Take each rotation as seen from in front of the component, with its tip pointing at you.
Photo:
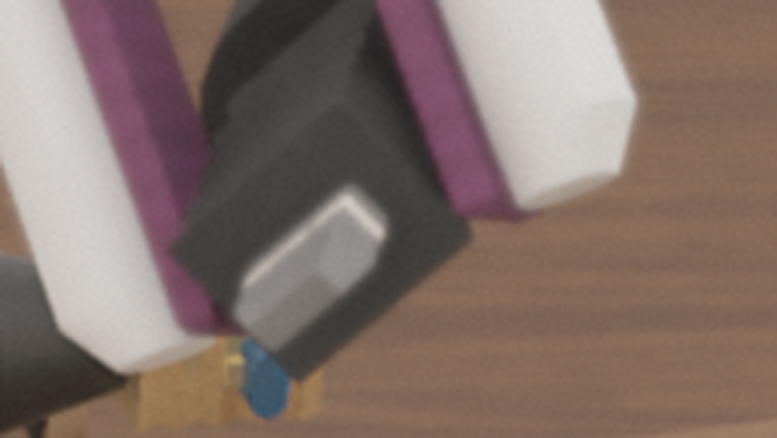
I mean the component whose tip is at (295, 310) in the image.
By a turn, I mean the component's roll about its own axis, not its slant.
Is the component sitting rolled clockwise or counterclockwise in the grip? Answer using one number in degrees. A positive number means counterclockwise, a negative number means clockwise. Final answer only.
17.0
